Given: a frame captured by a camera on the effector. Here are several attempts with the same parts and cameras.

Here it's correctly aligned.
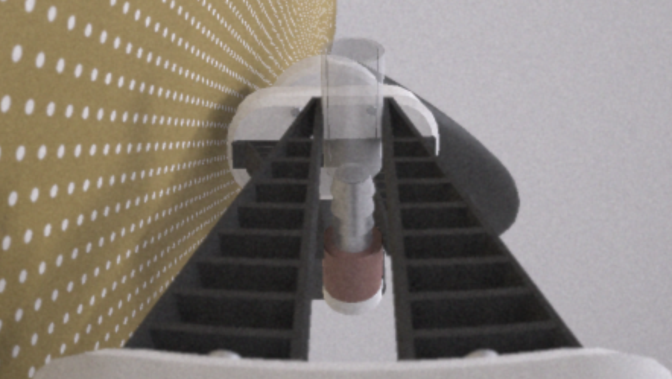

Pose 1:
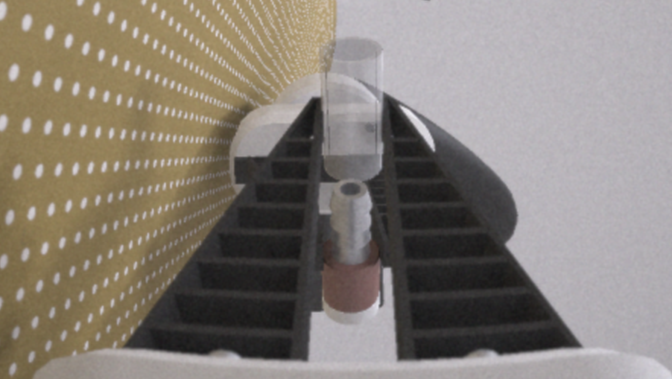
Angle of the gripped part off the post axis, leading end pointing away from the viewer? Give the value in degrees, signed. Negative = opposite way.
0.6

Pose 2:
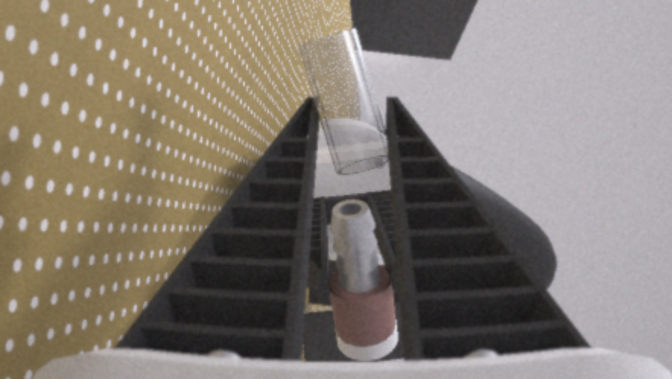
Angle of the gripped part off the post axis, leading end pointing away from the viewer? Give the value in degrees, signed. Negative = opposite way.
-16.3

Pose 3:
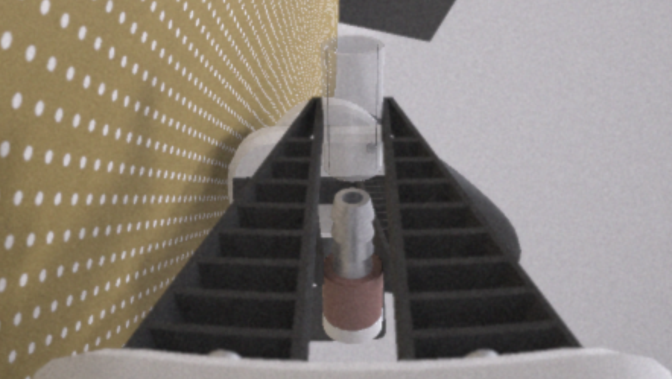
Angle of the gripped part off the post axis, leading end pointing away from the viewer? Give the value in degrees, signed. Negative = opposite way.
0.0

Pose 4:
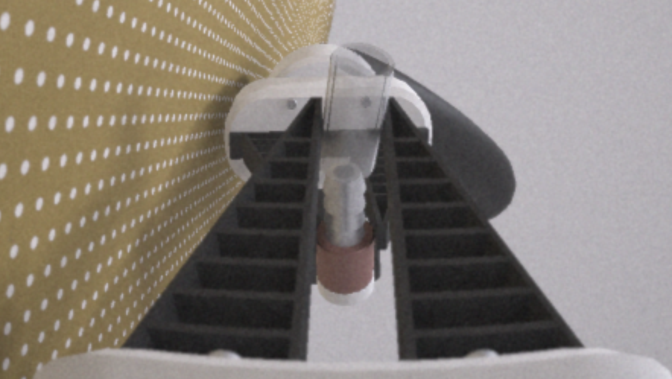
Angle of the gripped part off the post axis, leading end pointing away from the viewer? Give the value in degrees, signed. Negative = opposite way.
7.3

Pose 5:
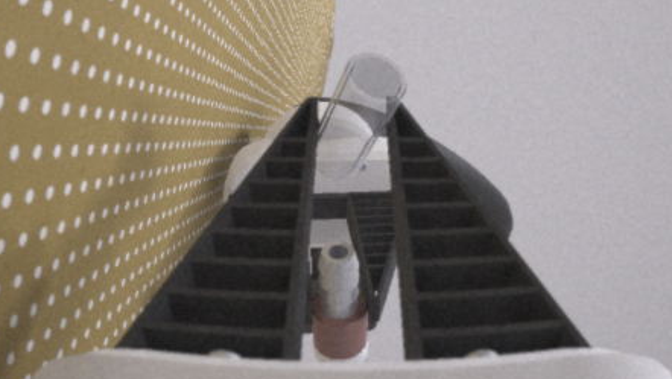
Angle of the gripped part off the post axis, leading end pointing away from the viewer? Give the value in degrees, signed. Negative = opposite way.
20.7

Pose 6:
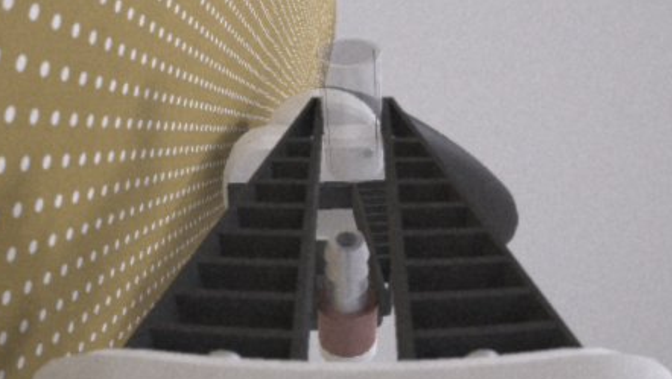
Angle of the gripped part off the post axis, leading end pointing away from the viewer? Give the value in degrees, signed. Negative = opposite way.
2.0

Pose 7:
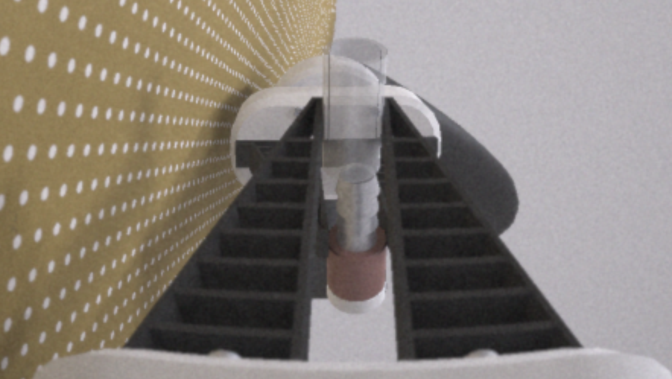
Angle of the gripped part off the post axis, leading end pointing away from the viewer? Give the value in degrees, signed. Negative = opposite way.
0.1
